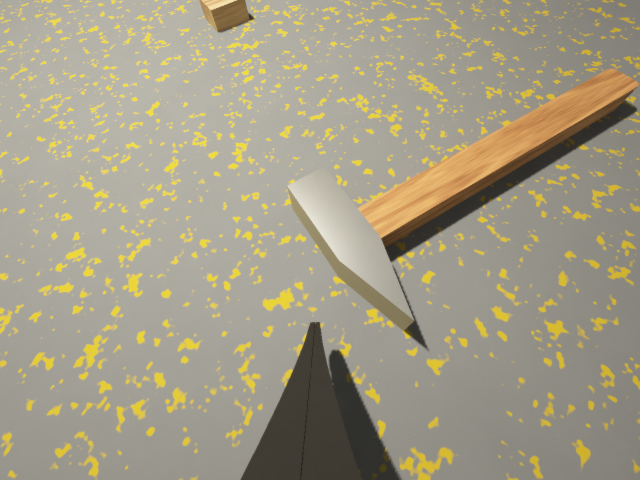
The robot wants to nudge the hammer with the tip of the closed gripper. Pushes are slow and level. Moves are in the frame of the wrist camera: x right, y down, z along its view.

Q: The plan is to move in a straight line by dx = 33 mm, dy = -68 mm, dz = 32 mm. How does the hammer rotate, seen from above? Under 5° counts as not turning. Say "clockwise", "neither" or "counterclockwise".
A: neither
